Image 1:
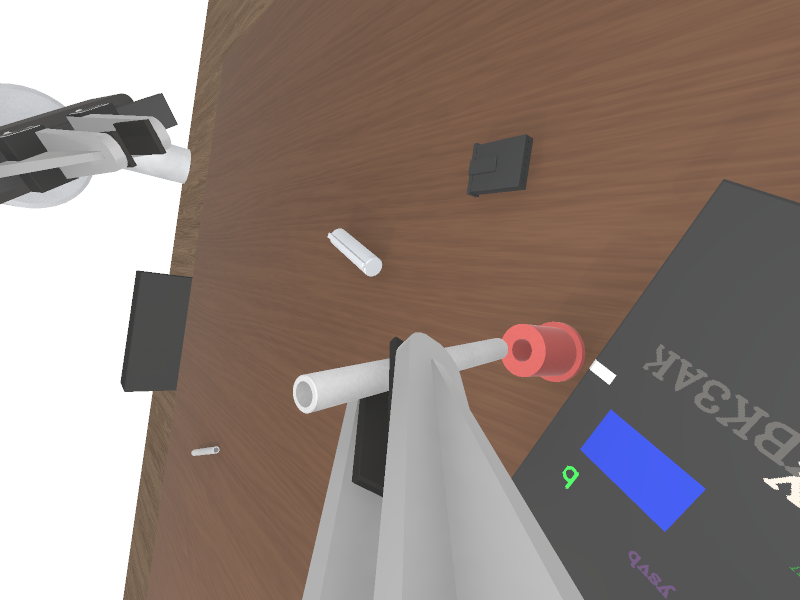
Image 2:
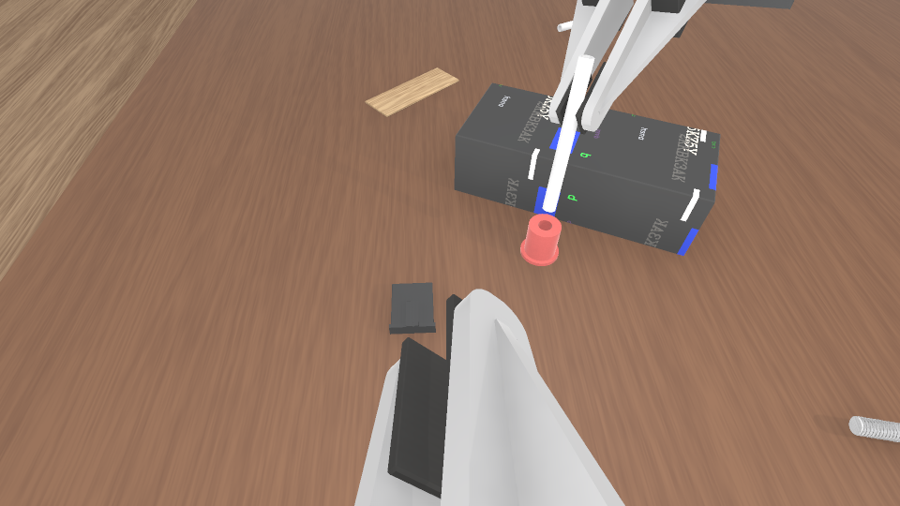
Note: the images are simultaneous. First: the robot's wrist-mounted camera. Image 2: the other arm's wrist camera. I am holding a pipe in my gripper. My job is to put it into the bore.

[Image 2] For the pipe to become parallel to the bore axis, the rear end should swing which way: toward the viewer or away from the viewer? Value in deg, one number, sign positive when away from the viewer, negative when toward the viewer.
-13

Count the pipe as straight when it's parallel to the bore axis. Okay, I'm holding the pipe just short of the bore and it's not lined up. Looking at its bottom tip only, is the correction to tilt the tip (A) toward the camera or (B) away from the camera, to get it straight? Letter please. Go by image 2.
B

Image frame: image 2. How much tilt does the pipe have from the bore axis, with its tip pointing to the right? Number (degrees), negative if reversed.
-1

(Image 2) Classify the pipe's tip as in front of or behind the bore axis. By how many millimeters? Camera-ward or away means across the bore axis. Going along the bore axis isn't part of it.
0 mm

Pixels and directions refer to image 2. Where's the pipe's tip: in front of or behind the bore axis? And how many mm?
0 mm
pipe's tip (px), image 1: (498, 348)
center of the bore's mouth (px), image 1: (521, 350)
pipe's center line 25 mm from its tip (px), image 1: (455, 358)
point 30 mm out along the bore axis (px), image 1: (460, 347)
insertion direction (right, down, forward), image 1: [0.77, 0.11, 0.63]
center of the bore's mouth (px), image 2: (545, 225)
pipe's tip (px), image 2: (548, 208)
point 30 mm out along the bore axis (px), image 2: (555, 182)
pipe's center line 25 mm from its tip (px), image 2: (559, 164)
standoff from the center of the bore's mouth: 12 mm
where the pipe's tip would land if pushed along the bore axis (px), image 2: (545, 225)
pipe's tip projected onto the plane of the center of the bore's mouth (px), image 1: (521, 349)
